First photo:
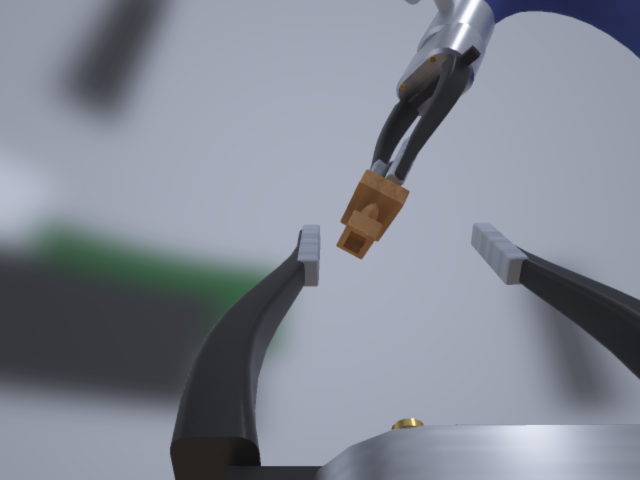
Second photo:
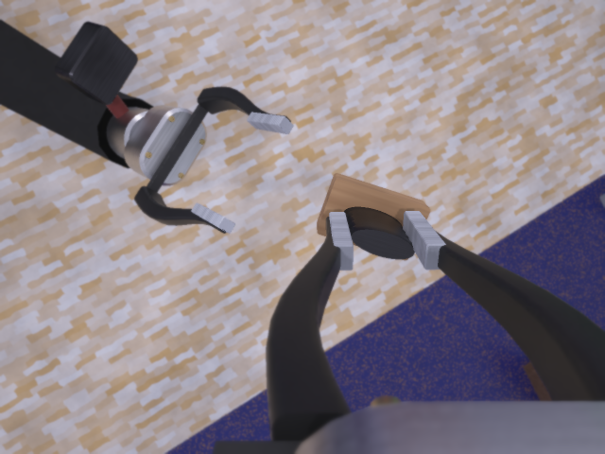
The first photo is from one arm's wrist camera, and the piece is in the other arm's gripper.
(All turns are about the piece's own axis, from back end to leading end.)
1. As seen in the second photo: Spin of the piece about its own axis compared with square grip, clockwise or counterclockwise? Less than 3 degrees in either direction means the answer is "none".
Clockwise
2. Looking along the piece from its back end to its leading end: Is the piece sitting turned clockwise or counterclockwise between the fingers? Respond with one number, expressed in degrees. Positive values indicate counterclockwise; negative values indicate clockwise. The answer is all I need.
-19
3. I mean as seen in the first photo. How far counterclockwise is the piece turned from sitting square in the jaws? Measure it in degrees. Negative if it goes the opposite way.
19
